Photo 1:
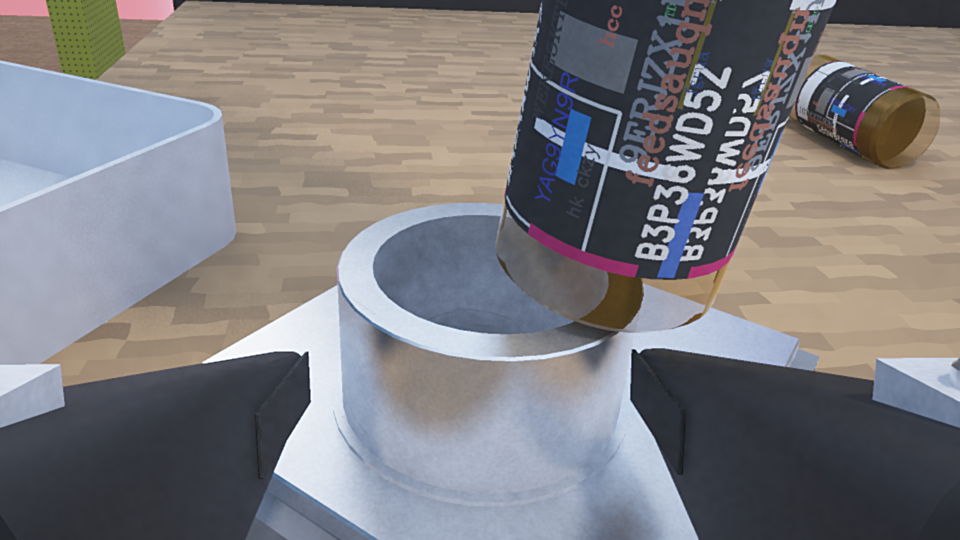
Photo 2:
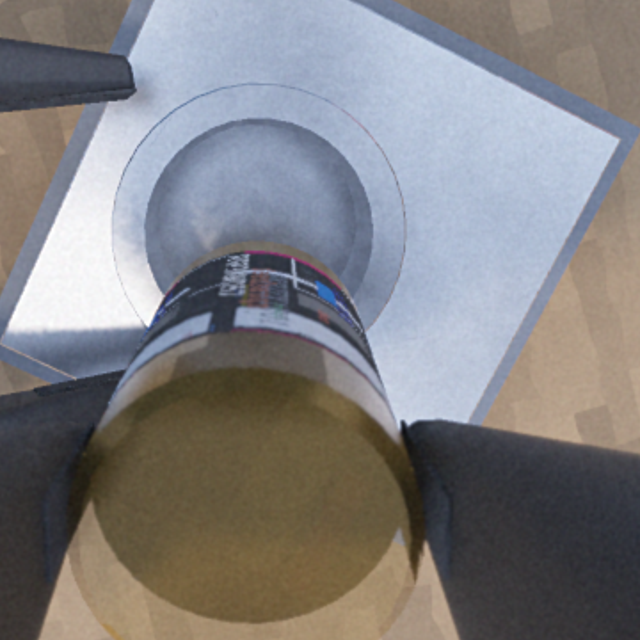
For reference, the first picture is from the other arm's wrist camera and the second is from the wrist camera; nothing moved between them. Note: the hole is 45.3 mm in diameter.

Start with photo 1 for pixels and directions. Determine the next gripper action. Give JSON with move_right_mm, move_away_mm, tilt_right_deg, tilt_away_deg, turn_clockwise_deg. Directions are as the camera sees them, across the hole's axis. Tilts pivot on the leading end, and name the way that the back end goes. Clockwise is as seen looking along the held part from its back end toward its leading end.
{"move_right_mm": -21.0, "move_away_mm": 0.2, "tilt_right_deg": -6, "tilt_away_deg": 2, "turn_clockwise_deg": 0}
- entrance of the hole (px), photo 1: (490, 266)
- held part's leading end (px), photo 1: (601, 271)
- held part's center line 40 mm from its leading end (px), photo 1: (663, 61)
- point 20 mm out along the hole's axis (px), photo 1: (498, 169)
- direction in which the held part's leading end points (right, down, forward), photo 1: [-0.15, 0.83, 0.53]
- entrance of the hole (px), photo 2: (258, 235)
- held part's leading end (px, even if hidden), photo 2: (257, 341)
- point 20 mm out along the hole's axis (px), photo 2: (260, 243)
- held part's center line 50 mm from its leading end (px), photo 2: (251, 439)
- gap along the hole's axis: 2.0 mm
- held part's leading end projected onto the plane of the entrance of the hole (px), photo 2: (257, 339)
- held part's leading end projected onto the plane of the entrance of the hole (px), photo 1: (600, 280)
